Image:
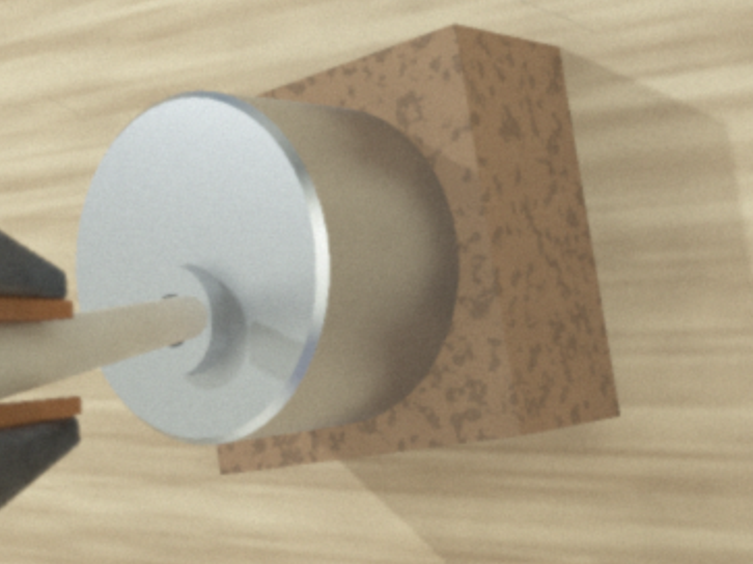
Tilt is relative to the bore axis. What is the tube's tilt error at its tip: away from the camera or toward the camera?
The tip is off by 34° away from the camera.

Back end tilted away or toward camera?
toward

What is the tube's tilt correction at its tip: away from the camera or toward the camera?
The tip needs 34° toward the camera.

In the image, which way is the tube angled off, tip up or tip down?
Tip up

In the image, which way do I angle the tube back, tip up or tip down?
Tip down

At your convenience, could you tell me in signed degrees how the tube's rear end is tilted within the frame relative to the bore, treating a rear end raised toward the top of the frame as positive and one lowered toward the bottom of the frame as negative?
-2°

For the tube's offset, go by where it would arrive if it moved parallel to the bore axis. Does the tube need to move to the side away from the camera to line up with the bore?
Yes
